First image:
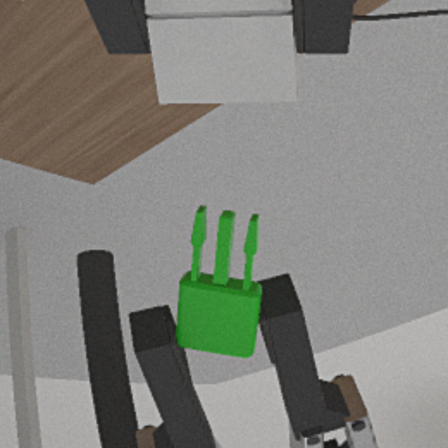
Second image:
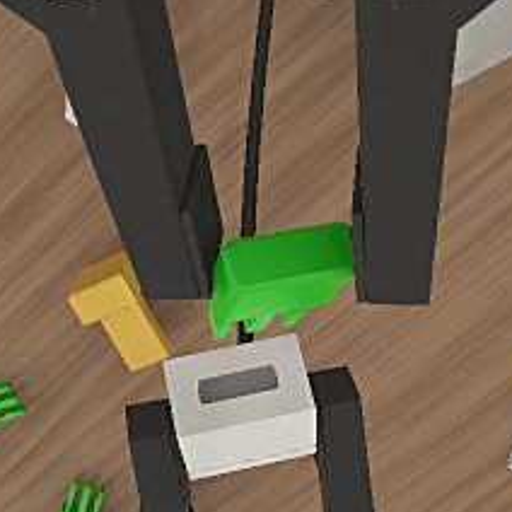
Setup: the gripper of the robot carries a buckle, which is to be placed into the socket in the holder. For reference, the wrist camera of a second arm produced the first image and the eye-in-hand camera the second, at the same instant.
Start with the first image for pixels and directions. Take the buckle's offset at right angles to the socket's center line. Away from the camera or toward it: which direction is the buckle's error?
Toward the camera.
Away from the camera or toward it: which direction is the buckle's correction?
Away from the camera.
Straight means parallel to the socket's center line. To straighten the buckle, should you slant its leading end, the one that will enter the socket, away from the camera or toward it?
toward
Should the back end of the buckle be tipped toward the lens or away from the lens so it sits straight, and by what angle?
Away from the lens, 17°
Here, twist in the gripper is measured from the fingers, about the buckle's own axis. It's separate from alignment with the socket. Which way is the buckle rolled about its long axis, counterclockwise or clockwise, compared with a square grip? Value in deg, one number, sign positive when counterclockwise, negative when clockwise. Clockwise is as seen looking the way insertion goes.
17
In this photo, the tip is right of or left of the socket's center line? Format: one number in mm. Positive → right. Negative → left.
-4.7
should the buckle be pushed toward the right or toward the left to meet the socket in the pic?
toward the right
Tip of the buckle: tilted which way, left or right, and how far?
12° to the right
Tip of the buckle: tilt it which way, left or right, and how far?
12° to the left
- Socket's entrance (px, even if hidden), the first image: (232, 82)
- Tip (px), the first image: (227, 213)
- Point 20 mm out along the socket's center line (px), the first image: (240, 158)
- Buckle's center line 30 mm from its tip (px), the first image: (217, 321)
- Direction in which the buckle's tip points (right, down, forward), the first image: [0.13, -0.98, -0.14]
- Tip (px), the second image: (250, 317)
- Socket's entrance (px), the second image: (237, 384)
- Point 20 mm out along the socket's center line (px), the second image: (230, 338)
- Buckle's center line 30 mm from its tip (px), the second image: (283, 270)
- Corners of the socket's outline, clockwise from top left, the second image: (195, 380), (273, 364), (279, 388), (201, 405)
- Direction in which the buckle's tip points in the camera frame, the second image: [-0.33, 0.23, 0.92]
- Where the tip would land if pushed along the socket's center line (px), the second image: (260, 398)
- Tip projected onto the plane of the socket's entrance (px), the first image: (212, 91)
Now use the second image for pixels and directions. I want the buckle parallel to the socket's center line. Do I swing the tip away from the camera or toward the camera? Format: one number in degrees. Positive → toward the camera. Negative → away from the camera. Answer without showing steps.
18
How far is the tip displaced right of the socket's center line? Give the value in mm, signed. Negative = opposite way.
4.3
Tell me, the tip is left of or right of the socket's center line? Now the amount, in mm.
Right, 4.3 mm
